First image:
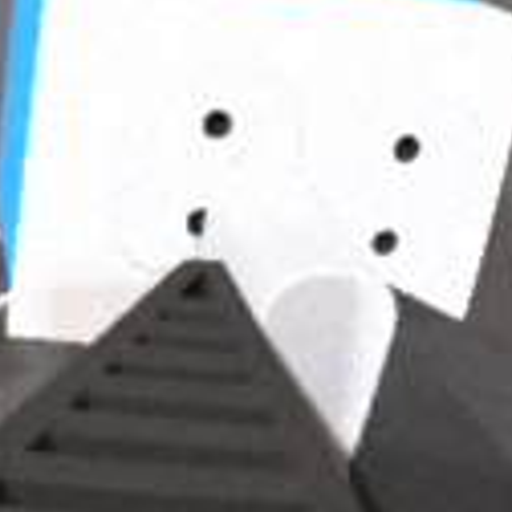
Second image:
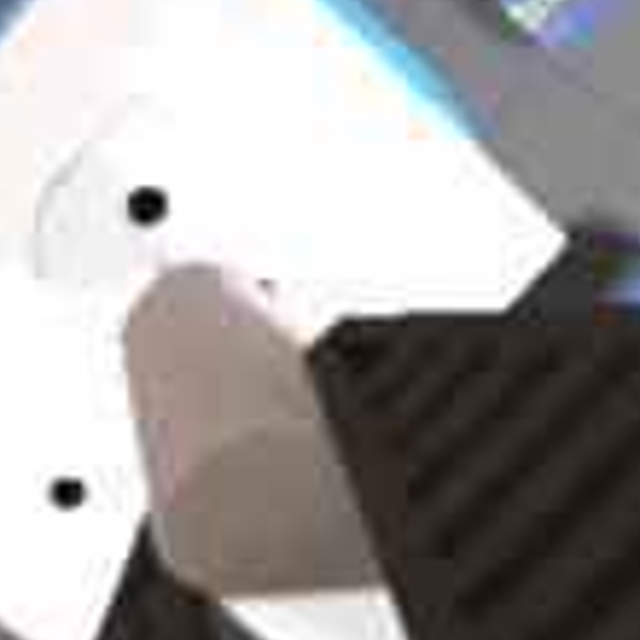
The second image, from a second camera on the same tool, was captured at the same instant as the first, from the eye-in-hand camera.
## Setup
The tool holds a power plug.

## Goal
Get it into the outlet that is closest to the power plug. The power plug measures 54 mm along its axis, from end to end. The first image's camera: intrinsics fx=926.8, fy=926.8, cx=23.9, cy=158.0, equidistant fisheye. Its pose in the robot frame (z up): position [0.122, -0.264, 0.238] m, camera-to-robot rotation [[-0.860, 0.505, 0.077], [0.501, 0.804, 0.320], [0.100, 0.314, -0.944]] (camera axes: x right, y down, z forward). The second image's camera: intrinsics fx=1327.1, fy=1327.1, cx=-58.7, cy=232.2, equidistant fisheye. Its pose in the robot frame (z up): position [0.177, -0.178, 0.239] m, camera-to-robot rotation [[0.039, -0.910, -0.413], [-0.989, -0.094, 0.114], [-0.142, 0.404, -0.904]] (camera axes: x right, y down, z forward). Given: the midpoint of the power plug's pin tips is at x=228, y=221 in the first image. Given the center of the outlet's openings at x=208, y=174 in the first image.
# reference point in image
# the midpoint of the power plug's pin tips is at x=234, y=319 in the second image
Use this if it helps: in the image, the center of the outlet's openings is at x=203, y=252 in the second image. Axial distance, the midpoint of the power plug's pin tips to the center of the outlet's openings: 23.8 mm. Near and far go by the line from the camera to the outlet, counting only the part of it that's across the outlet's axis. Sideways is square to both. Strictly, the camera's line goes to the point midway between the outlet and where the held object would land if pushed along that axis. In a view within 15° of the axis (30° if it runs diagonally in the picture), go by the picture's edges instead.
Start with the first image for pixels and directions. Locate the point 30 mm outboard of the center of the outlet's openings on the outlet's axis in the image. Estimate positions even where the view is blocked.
x=236, y=237
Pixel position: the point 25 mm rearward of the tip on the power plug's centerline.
x=257, y=289
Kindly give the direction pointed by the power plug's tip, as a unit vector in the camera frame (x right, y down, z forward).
[0.05, -0.30, 0.95]
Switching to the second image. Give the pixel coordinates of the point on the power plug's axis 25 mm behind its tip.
x=275, y=416
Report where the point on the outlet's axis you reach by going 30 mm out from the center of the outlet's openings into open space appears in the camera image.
x=241, y=341
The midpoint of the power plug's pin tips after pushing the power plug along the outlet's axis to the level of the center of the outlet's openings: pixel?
x=204, y=252
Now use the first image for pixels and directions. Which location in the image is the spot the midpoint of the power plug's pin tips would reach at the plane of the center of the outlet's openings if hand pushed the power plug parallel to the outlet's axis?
x=208, y=174
